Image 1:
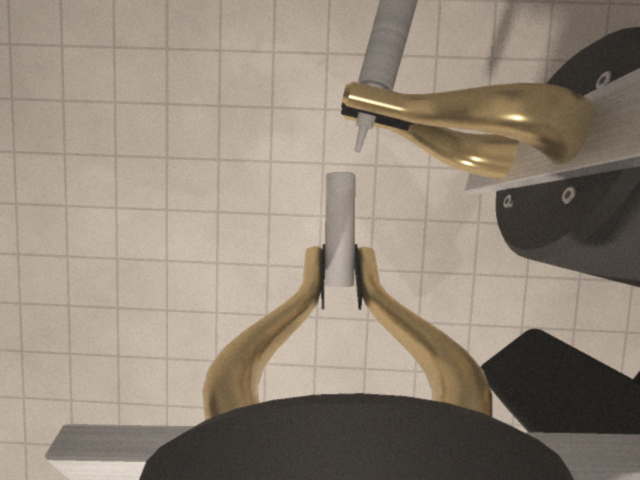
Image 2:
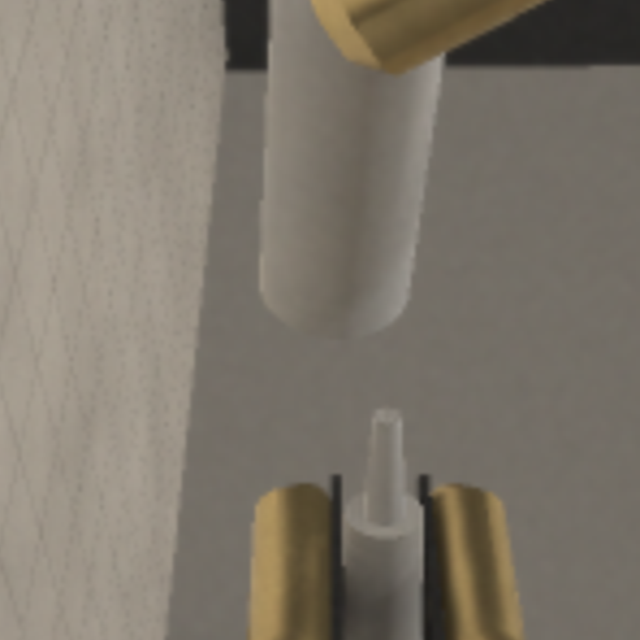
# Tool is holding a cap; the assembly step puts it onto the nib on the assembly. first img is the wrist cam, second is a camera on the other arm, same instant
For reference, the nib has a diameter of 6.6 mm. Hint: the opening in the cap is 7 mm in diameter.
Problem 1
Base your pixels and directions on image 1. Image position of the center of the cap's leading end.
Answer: [340, 174]

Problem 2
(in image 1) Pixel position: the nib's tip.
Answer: [357, 151]

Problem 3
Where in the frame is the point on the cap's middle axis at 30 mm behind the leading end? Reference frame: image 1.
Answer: [339, 260]

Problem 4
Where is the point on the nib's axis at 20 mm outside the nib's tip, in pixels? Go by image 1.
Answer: [341, 208]

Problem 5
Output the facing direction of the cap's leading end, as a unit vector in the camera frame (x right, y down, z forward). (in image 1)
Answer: [0.01, -1.00, 0.01]

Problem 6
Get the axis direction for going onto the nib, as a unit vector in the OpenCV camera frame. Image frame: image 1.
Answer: [0.26, -0.96, -0.07]

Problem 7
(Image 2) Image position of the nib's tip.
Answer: [387, 415]

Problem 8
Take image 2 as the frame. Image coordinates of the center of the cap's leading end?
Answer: [334, 287]

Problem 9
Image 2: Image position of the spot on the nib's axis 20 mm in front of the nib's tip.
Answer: [394, 152]

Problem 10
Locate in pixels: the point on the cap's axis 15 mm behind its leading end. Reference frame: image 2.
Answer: [350, 112]

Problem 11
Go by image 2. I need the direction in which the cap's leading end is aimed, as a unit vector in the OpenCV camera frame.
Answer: [-0.06, 0.64, 0.76]

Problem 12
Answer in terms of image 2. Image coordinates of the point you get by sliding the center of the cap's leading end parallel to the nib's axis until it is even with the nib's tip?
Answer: [333, 388]

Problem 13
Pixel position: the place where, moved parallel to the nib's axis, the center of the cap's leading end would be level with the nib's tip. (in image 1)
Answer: [346, 151]

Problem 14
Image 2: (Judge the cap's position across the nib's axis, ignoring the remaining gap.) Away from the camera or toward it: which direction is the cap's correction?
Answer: Toward the camera.

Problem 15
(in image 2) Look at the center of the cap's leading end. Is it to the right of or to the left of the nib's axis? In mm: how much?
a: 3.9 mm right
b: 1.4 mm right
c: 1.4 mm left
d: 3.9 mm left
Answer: d

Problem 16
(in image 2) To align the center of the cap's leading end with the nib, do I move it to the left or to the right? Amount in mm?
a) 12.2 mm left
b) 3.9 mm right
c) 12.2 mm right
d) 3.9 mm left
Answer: b

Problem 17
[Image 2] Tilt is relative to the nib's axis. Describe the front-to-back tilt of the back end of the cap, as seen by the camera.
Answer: Leaning toward the camera

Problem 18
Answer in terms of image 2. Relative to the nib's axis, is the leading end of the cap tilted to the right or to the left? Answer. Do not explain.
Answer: left

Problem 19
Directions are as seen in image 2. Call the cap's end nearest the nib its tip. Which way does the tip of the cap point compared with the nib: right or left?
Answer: Left

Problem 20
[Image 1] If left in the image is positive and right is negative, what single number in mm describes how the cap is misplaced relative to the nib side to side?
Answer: +3.5 mm

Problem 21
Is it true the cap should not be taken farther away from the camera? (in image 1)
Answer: Yes
